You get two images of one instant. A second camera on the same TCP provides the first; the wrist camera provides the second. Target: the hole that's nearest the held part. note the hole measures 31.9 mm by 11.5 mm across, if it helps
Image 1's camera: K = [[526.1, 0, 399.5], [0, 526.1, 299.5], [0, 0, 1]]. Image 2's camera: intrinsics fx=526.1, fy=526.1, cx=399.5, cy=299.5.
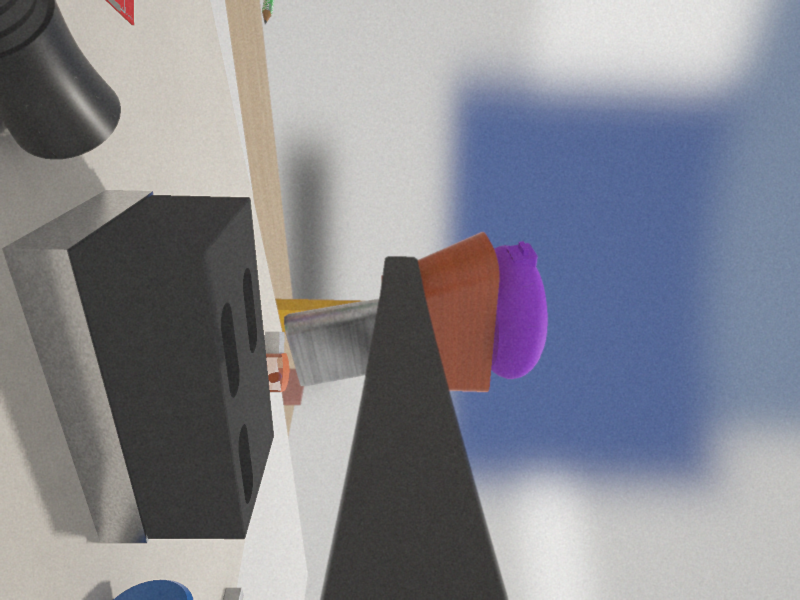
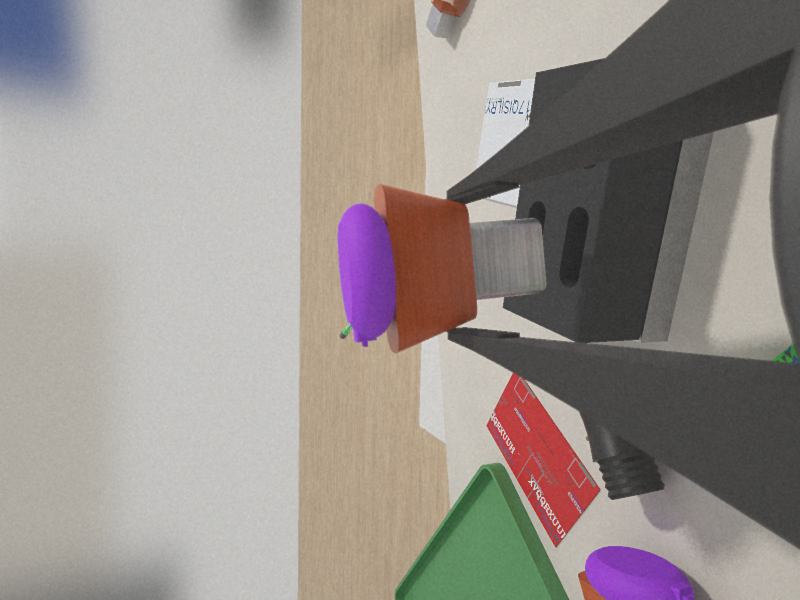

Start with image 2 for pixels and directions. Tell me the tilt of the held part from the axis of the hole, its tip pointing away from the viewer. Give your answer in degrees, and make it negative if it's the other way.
-10
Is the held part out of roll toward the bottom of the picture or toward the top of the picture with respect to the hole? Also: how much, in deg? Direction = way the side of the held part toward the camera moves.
Up, 14 degrees
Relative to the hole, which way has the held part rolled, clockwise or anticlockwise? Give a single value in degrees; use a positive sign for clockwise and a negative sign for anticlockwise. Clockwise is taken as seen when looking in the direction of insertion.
-14
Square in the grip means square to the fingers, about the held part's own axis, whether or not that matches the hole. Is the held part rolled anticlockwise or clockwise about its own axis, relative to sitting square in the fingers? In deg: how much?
0 degrees
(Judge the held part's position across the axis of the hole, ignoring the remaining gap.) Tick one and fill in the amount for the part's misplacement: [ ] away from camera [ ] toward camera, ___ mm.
Toward camera, 4 mm
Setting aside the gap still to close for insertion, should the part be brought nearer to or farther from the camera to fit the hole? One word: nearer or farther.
farther
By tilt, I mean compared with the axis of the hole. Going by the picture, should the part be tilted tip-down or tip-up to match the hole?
tip-down
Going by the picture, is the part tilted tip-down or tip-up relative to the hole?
tip-up
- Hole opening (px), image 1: (230, 351)
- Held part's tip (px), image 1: (293, 352)
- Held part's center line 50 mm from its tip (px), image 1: (457, 323)
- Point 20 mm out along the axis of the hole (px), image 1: (297, 352)
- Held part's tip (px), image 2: (539, 255)
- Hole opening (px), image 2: (573, 247)
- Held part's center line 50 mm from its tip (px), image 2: (409, 267)
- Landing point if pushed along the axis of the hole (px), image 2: (579, 256)
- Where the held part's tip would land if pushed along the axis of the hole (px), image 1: (225, 351)
